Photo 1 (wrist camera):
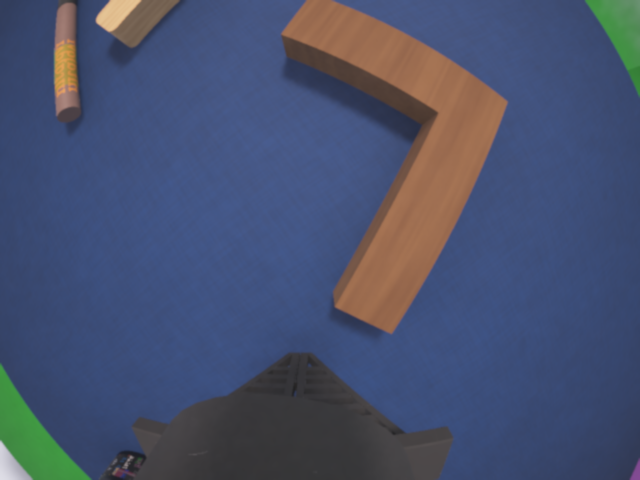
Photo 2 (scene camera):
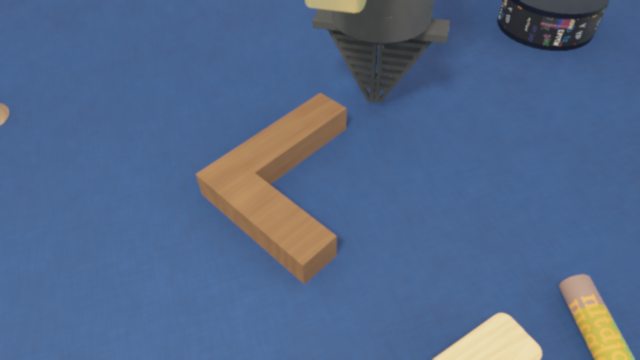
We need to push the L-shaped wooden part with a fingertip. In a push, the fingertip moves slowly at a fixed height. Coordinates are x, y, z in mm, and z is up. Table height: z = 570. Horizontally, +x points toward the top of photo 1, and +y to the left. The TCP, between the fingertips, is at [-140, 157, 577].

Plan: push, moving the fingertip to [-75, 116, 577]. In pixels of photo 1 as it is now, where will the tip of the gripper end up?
[397, 212]

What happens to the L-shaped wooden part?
It slides, and turns counterclockwise by about 10° (seen from above).

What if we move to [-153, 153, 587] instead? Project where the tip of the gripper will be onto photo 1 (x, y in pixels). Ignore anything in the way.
[308, 391]

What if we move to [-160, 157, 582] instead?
[300, 396]

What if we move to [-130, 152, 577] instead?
[310, 337]

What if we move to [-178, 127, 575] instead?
[359, 413]
